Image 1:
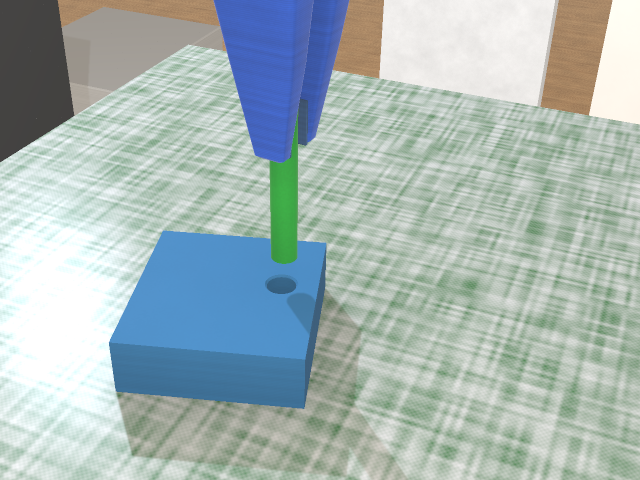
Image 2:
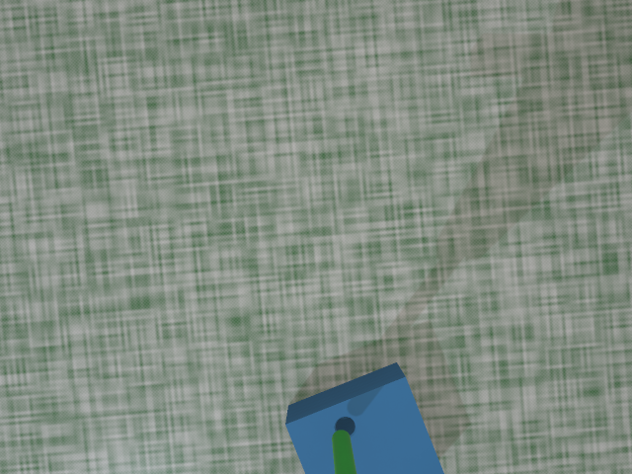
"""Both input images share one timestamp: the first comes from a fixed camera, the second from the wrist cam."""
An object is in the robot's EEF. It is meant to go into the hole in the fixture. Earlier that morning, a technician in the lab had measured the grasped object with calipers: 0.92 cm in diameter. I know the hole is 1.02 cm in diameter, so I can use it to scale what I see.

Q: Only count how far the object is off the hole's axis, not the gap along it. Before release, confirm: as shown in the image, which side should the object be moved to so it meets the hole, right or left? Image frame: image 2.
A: Right
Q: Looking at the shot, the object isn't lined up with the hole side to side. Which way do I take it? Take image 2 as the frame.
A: Right
